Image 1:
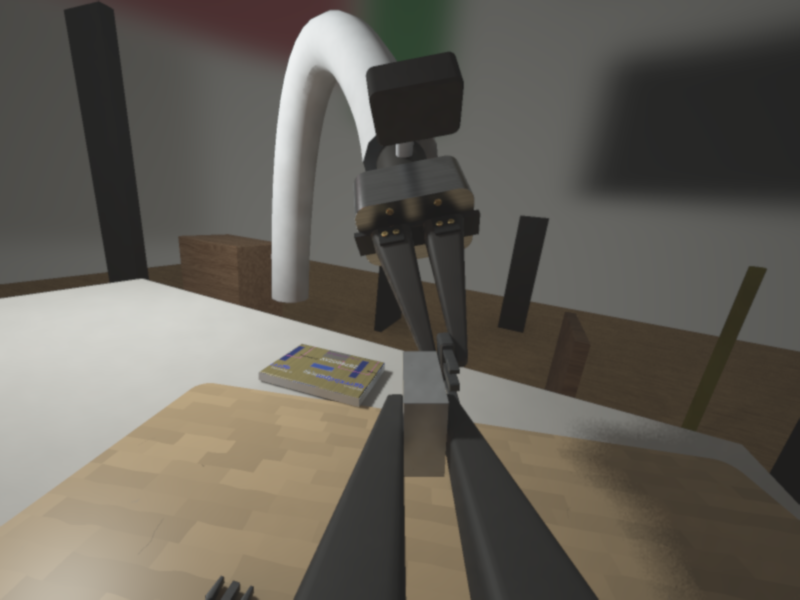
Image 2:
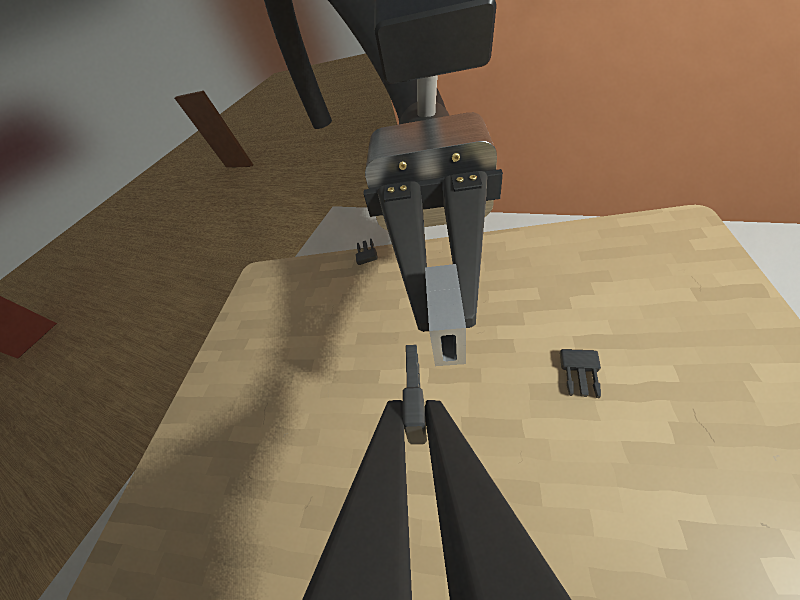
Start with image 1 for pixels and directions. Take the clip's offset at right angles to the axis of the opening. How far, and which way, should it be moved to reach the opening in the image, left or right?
15 mm left
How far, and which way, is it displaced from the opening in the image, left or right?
15 mm right
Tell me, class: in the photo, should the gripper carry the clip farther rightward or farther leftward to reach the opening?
It should carry it farther leftward.
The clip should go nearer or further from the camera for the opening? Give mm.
Nearer, 7 mm.
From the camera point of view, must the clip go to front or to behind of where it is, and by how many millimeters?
To front, 7 mm
